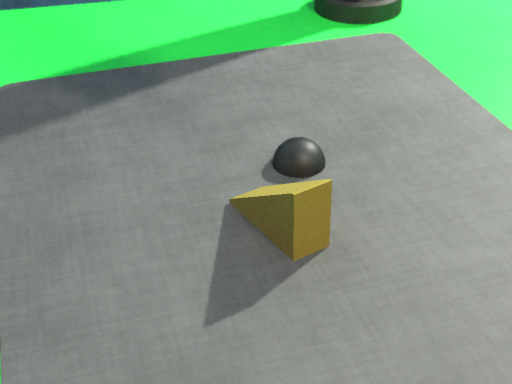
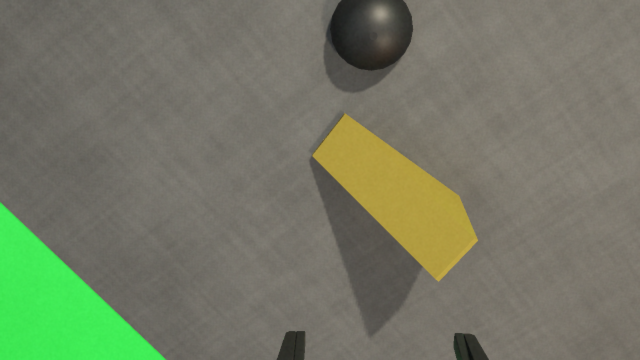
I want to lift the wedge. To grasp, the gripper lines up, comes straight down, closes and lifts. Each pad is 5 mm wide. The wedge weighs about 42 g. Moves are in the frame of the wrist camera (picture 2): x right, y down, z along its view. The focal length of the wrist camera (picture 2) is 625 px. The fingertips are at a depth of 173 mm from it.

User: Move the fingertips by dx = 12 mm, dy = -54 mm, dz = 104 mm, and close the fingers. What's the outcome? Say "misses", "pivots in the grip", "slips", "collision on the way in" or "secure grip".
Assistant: misses

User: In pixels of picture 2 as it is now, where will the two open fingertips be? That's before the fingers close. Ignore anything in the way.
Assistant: (336, 157) and (429, 158)

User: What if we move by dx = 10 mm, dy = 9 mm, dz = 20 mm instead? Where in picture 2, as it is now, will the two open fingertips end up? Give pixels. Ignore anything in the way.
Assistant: (340, 350) and (473, 352)

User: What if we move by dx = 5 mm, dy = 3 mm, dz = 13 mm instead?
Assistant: (324, 337) and (462, 339)

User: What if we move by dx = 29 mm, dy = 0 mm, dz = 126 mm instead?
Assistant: (371, 271) and (457, 272)
